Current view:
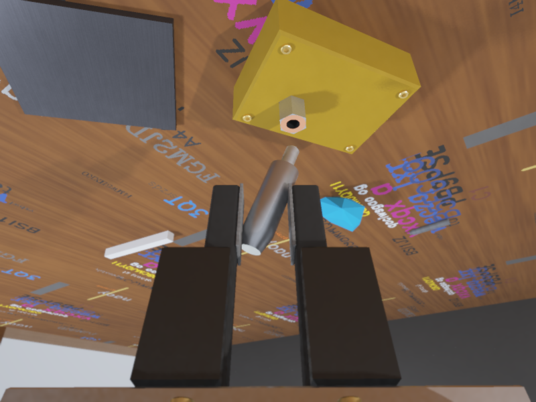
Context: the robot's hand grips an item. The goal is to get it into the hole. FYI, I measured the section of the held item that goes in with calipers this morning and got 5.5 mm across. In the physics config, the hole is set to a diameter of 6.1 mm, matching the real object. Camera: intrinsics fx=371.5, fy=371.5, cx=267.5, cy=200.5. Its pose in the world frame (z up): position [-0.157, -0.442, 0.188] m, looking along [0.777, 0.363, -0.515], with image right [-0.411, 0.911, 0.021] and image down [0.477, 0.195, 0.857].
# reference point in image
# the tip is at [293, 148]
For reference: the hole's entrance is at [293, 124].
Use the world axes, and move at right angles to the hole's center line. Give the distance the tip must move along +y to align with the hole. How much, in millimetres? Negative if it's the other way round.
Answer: +3.2
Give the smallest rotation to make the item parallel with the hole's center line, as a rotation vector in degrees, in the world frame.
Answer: [-19, -10, 0]
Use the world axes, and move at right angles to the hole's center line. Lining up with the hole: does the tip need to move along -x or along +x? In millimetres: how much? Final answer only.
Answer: +x, 4.2 mm
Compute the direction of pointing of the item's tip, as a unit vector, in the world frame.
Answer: [-0.17, 0.33, -0.93]
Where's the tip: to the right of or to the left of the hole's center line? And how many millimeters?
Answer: left, 0.7 mm
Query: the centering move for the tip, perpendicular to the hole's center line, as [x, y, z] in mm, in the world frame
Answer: [4.2, 3.2, 0.0]
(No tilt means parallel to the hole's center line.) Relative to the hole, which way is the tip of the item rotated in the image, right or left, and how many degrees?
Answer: Right, 22 degrees
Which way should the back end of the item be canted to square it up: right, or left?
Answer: It should be canted right.
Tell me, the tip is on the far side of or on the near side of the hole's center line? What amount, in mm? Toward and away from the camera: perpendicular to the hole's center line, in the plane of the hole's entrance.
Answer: near side, 5.2 mm
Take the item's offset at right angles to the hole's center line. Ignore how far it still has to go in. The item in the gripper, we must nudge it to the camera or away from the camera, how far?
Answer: Away from the camera, 5.2 mm.
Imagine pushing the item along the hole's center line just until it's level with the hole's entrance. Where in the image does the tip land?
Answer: [291, 115]
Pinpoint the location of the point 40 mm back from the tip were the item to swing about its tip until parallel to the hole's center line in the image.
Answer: [299, 237]
